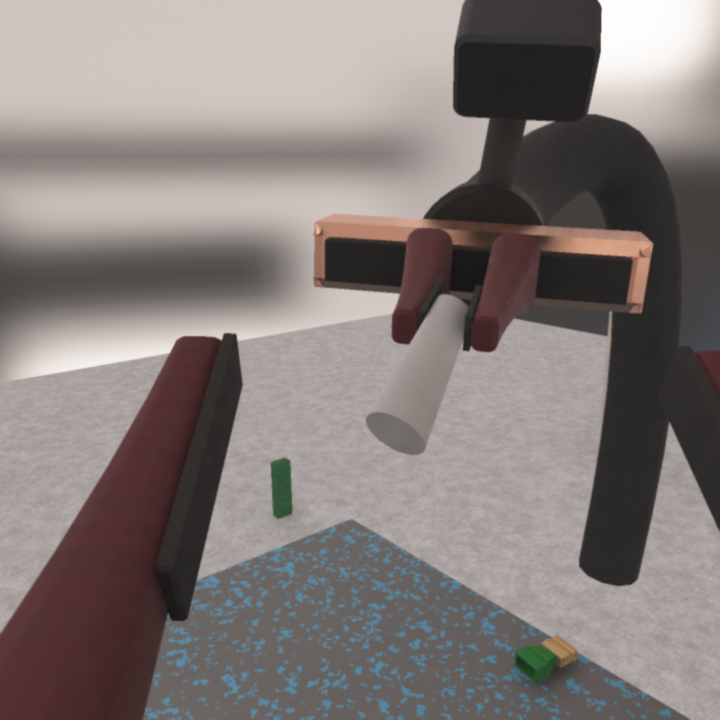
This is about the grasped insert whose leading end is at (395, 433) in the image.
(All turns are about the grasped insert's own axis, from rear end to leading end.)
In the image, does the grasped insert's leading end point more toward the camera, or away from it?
Toward
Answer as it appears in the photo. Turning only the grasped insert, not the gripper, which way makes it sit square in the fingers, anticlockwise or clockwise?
Anticlockwise
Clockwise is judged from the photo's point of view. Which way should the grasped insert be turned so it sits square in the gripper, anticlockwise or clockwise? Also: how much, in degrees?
Anticlockwise, 26 degrees
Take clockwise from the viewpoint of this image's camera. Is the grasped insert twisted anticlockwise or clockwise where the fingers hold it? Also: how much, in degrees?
Clockwise, 26 degrees
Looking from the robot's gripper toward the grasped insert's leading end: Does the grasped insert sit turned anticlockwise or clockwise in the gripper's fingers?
Anticlockwise
